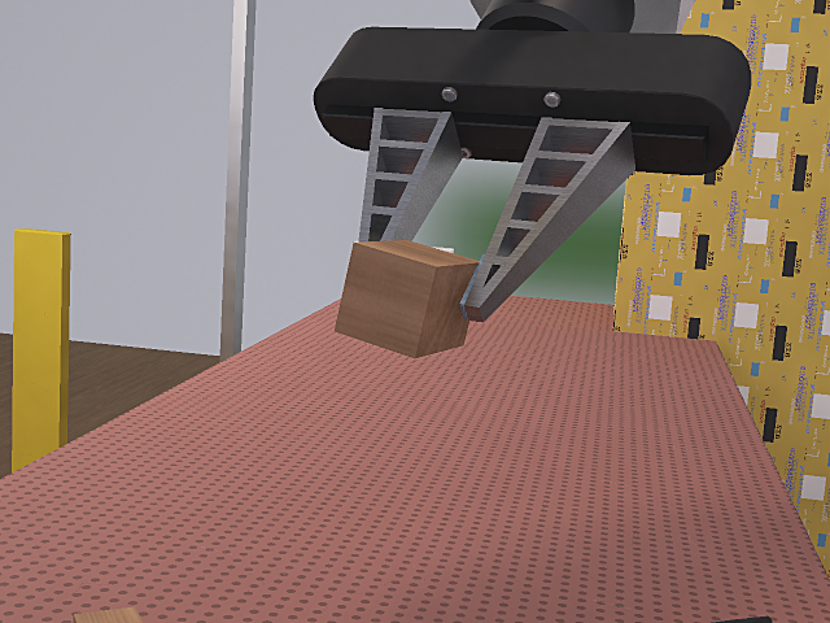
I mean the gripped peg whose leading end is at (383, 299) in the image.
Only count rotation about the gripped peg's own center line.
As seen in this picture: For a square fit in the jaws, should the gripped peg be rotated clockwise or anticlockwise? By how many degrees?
8.9° anticlockwise
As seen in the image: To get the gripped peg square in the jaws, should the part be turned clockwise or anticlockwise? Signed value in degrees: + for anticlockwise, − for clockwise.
8.9
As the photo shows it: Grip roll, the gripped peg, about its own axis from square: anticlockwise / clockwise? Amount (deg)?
8.9° clockwise
